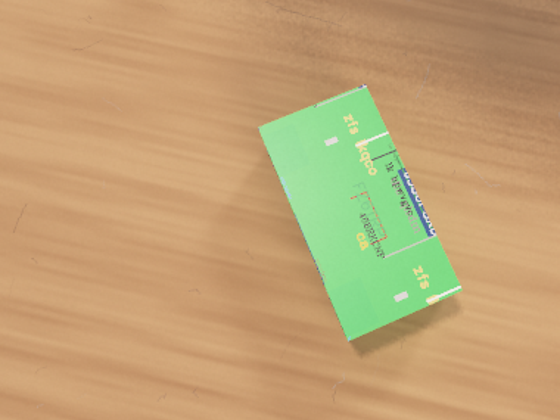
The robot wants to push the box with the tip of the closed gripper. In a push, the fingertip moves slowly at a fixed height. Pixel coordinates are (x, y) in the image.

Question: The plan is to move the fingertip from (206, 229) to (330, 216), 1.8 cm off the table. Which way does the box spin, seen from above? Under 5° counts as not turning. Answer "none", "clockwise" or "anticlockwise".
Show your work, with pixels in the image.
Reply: In the image, it goes mostly right.
The center of mass is at (355, 213). Projected to the push's height, it's at (356, 209).
The push's line passes through the center of mass.
Pushing right, through the center of mass, slides it with almost no turn.
Answer: none
